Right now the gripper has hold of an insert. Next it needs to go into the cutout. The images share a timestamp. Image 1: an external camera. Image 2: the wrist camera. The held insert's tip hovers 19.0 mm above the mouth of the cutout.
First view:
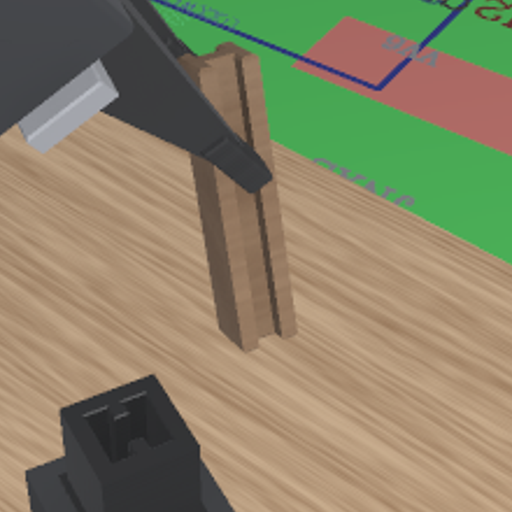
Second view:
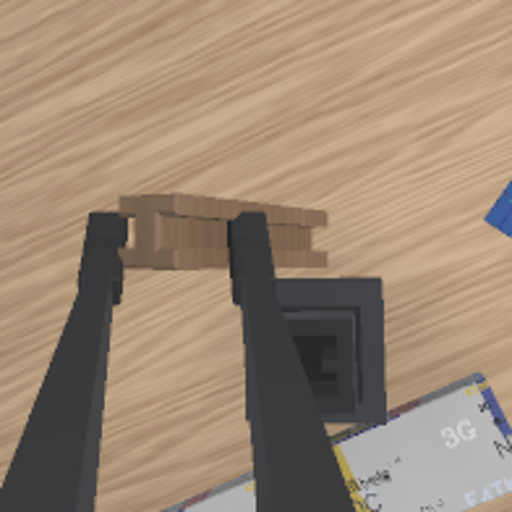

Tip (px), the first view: (258, 334)
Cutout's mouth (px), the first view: (128, 427)
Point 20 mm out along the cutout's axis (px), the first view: (124, 376)
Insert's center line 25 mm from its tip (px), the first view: (244, 247)
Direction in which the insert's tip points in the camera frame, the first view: [0.17, 0.88, 0.44]
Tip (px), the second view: (303, 239)
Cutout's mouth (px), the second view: (306, 365)
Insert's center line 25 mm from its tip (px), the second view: (261, 237)
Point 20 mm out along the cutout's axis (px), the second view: (301, 375)
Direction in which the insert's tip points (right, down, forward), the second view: [0.55, 0.03, 0.84]
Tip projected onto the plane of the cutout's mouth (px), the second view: (307, 240)
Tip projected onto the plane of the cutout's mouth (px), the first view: (257, 382)

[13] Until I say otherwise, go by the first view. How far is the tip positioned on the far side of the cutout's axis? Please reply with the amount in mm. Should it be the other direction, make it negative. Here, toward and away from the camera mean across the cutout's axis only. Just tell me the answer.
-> 14.6

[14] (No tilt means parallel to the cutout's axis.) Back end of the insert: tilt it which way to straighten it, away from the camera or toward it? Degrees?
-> Toward the camera, 19°

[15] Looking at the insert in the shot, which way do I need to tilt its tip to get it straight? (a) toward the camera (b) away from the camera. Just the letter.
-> b

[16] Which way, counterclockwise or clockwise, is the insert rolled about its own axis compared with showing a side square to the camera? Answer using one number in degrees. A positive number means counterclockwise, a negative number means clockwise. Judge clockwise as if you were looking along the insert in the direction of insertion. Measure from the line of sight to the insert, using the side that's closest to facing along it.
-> 21

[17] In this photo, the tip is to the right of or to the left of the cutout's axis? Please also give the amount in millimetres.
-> Right, 34.4 mm

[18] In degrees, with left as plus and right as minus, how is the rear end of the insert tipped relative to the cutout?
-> +8°

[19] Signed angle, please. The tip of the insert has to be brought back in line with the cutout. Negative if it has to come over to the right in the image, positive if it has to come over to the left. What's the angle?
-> 8°

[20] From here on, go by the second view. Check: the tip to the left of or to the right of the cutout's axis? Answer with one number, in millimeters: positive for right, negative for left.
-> 0.6

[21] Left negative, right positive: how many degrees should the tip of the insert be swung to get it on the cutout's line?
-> -21°

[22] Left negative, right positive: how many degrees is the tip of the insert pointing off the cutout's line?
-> 21°
